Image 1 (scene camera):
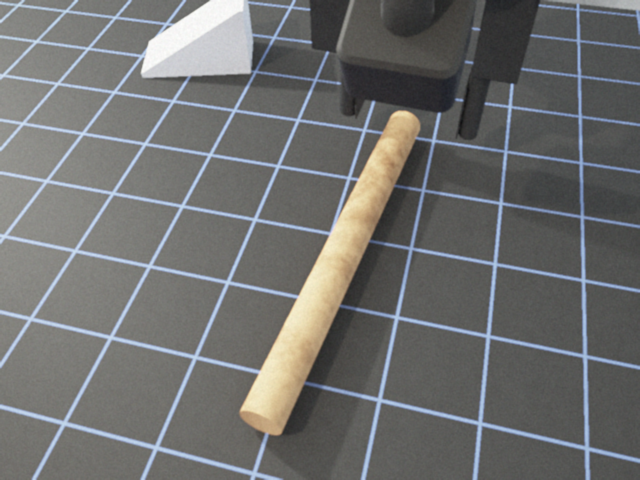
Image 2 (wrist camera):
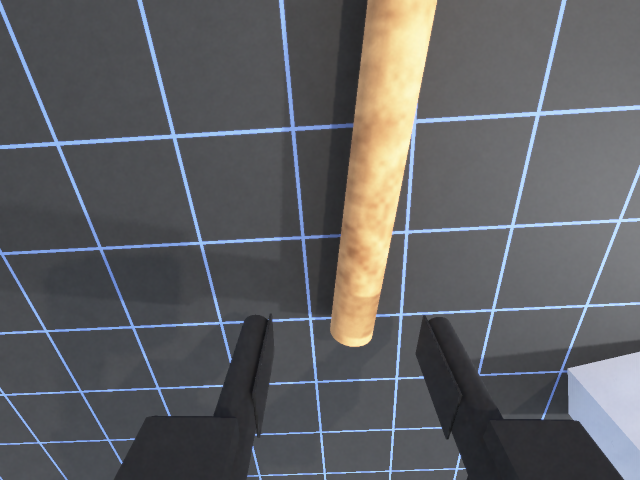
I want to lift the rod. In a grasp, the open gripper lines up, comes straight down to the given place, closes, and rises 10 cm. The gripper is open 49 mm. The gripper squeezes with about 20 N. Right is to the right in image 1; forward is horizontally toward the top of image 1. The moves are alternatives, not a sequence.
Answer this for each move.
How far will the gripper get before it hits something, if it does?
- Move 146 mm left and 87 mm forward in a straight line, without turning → About 100 mm
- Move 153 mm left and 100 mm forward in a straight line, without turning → About 94 mm
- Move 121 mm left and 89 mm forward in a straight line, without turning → About 88 mm
